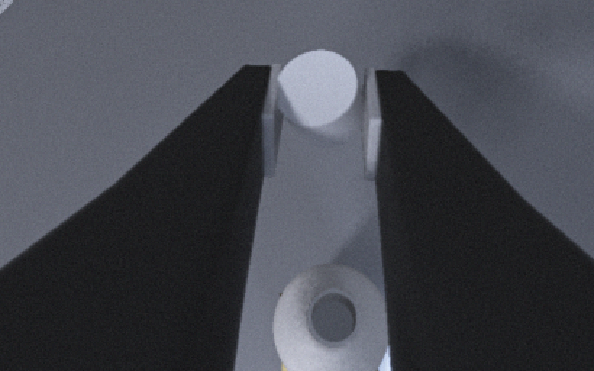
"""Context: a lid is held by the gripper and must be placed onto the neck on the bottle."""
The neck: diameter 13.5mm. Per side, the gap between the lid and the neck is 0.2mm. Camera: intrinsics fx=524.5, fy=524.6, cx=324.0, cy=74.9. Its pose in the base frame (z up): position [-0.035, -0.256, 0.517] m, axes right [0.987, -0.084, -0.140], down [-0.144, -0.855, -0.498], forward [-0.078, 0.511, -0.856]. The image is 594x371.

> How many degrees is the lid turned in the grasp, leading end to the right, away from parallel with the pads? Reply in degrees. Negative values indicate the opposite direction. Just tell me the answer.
+14

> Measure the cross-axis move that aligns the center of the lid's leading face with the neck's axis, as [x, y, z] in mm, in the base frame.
[-1.7, -41.2, 0.3]

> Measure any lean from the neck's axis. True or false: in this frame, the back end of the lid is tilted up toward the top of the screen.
False

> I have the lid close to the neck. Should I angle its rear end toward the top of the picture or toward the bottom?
Top

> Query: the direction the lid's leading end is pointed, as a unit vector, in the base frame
[0.08, 0.04, -1.00]

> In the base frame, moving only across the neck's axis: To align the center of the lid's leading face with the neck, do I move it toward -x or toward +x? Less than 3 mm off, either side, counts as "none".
none

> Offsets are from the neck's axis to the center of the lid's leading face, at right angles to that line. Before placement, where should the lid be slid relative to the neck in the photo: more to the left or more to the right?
It should be slid more to the right.

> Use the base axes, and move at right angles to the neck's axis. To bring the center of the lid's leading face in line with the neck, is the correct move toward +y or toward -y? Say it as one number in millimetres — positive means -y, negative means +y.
+41.2

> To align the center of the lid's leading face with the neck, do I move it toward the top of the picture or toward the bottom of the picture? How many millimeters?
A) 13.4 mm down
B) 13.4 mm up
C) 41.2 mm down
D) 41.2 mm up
C

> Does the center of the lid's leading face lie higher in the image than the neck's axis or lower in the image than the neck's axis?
Higher

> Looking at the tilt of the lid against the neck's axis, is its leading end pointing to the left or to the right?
Right
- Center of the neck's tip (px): (334, 316)
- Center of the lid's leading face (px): (329, 112)
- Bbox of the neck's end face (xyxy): [306, 287, 361, 347]
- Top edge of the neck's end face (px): (333, 287)
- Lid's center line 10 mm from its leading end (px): (319, 95)
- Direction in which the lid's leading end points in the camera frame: [0.22, 0.45, 0.87]

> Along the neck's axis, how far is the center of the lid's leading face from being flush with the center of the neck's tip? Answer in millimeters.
Unclear when looking along the axis: roughly 20 to 35 mm. A look from the side would settle it.
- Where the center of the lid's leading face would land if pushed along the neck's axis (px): (326, 158)
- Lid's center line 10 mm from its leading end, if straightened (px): (330, 92)
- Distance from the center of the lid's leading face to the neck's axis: 41.3 mm
